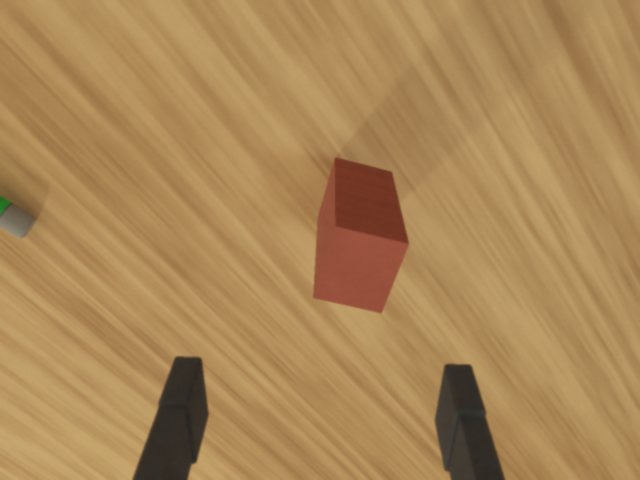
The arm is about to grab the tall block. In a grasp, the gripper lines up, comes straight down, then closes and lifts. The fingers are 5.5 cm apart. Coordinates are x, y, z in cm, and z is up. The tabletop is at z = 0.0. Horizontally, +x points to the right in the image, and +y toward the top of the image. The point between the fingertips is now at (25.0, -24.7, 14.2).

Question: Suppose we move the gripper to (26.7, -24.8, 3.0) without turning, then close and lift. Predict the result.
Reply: It's held firmly, and lifts cleanly.

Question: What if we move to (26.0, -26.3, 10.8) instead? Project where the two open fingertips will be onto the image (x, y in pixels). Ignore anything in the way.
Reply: (265, 343) and (446, 348)

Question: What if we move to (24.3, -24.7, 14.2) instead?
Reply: (176, 386) and (408, 392)

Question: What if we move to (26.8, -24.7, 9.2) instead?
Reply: (294, 271) and (469, 276)

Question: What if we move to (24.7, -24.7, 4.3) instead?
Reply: (248, 203) and (388, 206)

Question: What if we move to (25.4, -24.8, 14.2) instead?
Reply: (220, 389) and (452, 395)
